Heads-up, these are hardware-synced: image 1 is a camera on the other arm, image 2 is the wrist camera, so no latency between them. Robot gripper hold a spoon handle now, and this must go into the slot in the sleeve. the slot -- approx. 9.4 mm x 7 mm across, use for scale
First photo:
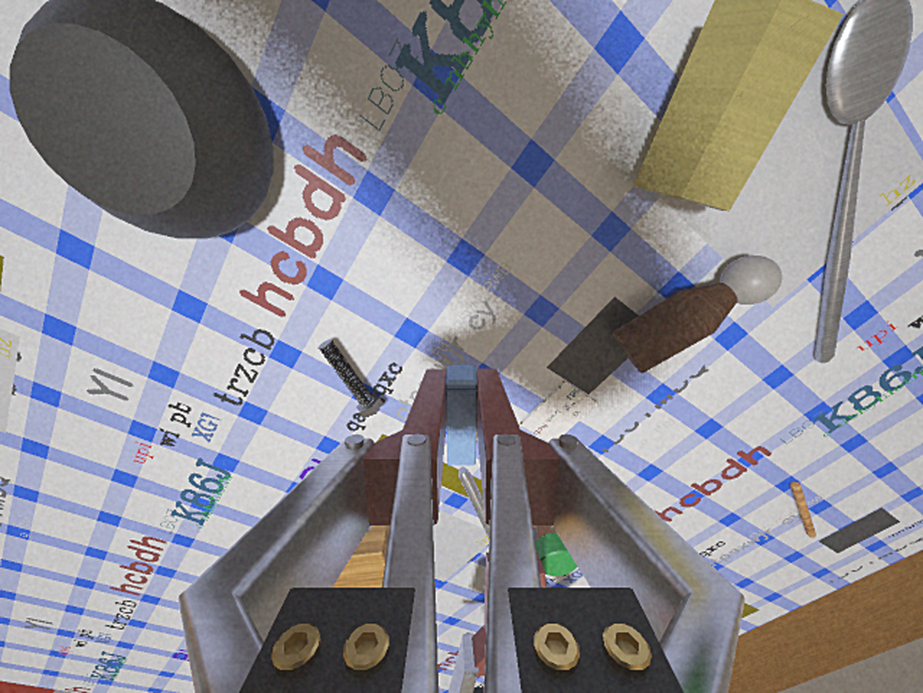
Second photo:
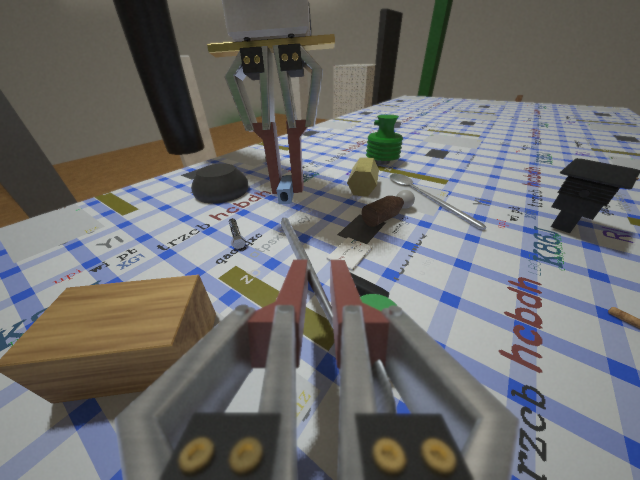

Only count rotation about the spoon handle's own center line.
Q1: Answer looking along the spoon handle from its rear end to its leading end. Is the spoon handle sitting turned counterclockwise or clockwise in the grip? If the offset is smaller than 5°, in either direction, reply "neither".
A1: clockwise
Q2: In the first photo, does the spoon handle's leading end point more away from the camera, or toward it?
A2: toward
